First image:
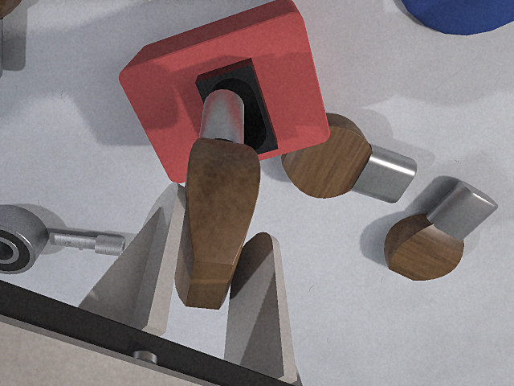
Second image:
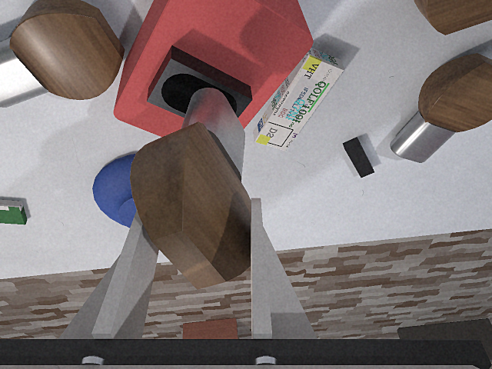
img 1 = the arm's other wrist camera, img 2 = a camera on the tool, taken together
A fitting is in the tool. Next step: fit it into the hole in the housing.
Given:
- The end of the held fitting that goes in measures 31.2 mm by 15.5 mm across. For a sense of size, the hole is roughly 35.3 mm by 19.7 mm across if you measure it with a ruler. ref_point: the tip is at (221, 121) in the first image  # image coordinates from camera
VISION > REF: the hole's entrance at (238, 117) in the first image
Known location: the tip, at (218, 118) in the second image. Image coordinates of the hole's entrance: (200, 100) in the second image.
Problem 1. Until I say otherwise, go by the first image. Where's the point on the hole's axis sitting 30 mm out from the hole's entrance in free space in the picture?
(236, 149)
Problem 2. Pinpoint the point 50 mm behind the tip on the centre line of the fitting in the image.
(213, 215)
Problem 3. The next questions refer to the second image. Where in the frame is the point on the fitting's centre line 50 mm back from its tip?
(203, 198)
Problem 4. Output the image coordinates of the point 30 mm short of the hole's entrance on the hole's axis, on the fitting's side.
(200, 147)
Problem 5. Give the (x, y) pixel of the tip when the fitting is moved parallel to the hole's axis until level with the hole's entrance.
(217, 98)
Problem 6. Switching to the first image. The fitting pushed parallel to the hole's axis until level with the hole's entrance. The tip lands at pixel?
(223, 108)
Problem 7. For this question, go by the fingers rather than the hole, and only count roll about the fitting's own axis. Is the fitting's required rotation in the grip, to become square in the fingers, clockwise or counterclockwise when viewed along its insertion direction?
Clockwise
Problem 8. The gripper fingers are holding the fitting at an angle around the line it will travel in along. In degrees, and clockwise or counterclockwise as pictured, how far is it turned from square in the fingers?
26 degrees, counterclockwise
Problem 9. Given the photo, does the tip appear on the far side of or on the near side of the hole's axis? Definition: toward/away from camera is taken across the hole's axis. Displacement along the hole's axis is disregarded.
Near side
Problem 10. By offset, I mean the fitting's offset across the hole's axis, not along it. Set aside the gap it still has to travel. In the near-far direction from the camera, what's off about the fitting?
It's too near the camera.
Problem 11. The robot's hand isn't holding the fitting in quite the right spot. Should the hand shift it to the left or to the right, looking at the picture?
It should shift it to the right.
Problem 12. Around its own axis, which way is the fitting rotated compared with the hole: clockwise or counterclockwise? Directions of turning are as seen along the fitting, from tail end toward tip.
Clockwise
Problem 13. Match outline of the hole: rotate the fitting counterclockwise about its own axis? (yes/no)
Yes
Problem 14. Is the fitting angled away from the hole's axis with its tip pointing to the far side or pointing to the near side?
Near side
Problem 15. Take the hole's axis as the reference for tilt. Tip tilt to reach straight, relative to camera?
12° away from the camera.
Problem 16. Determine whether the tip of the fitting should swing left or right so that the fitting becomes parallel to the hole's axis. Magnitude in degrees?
Right, 2°
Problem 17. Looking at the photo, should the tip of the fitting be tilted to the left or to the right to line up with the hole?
To the right.
